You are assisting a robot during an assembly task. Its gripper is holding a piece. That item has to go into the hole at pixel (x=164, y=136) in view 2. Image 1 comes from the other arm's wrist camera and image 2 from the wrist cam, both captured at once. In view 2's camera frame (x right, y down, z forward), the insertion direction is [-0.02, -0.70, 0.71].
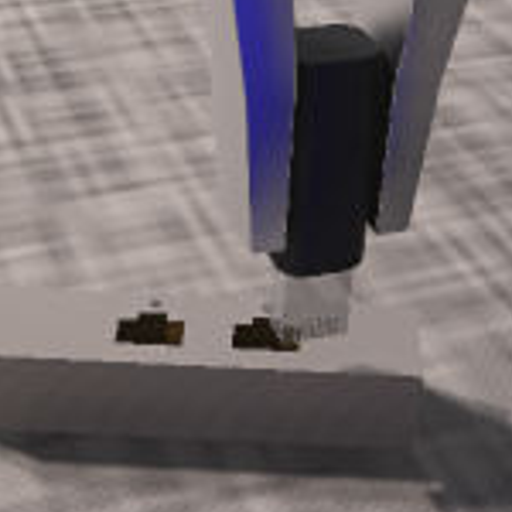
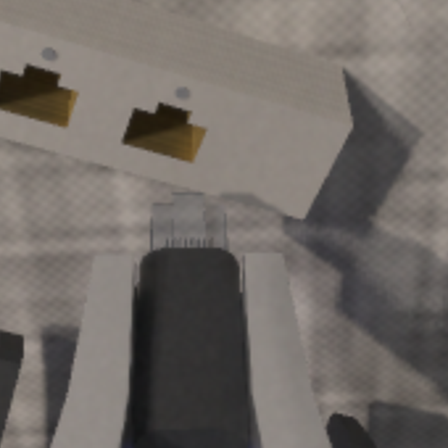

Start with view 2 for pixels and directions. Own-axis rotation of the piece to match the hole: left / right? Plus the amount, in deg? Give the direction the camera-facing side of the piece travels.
Right, 19 degrees

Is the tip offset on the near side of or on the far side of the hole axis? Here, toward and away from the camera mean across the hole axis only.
Far side

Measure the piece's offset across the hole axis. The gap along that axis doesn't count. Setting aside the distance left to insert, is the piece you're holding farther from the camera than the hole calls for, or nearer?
Farther

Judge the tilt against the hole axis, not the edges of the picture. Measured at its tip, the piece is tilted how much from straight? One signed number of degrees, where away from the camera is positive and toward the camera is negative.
+3°
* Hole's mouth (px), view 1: x=266, y=337
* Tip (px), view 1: x=308, y=328
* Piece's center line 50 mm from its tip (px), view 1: x=326, y=49
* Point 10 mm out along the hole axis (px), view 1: x=269, y=293
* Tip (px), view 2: x=188, y=220
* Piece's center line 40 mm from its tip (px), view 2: x=190, y=401
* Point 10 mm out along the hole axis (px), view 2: x=163, y=174
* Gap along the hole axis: 9.0 mm
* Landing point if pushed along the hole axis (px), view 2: x=188, y=185
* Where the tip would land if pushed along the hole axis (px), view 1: x=304, y=368

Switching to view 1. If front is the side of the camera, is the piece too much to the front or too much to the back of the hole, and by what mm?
Too much to the front, 7.8 mm.
